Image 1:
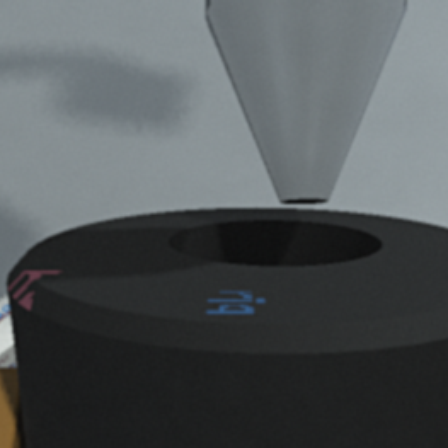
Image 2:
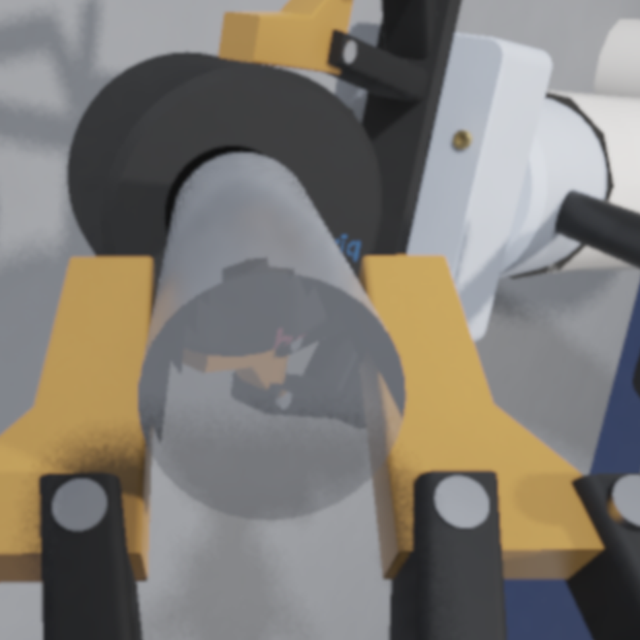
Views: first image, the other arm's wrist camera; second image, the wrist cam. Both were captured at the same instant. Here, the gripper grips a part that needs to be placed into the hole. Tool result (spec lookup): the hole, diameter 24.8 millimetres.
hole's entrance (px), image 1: x=274, y=240
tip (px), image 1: x=304, y=201
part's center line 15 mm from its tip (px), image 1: x=304, y=62
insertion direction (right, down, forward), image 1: [0.00, 0.90, 0.43]
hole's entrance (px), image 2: x=229, y=212
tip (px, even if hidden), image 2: x=238, y=199
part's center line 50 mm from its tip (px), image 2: x=250, y=272
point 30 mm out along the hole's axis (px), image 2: x=287, y=254
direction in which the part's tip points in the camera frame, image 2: [-0.01, -0.32, 0.95]
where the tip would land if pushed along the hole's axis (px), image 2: x=230, y=195
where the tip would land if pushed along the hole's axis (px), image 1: x=302, y=240
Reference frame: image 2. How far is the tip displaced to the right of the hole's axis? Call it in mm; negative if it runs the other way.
0
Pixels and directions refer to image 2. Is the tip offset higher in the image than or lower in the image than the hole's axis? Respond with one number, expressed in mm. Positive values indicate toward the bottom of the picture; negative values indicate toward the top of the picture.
-3
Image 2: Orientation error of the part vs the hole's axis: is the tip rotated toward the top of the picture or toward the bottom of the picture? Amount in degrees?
down, 2°
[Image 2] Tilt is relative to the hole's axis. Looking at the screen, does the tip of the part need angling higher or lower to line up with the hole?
Higher
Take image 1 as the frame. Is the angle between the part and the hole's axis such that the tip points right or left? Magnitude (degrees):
right, 2°
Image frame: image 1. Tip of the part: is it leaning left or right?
Right.
